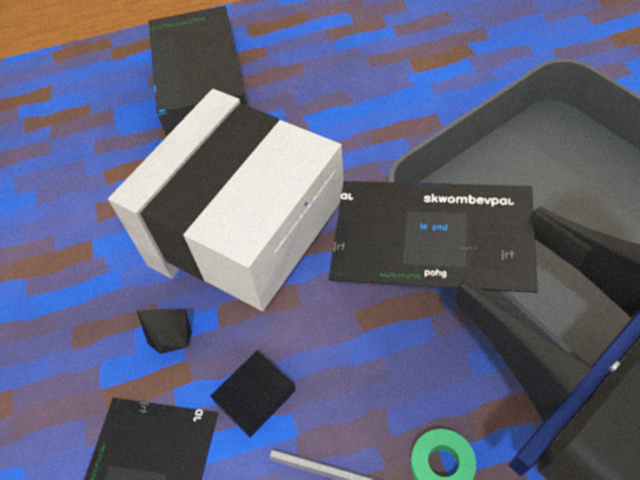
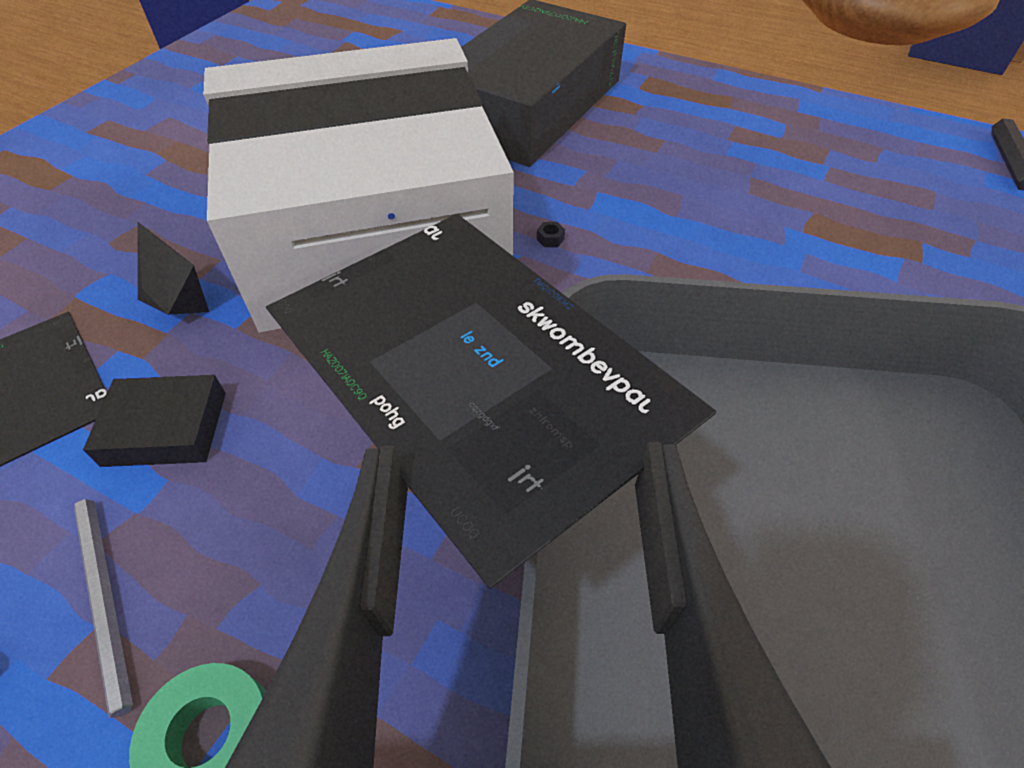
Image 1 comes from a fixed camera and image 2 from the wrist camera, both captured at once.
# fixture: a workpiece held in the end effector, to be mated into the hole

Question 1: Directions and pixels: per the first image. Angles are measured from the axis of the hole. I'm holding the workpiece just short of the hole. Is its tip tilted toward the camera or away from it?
Toward the camera.
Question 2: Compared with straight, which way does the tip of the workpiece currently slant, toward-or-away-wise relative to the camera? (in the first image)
Toward the camera
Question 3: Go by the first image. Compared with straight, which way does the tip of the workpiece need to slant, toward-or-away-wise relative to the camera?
Away from the camera
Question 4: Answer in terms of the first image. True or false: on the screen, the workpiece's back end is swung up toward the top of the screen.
True
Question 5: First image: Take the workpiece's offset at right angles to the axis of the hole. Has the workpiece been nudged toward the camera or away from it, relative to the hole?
Toward it
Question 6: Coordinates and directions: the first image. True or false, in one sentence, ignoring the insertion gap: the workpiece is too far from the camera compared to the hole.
False, it is not too far from the camera.
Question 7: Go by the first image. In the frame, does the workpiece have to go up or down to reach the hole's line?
It has to go up in the frame.
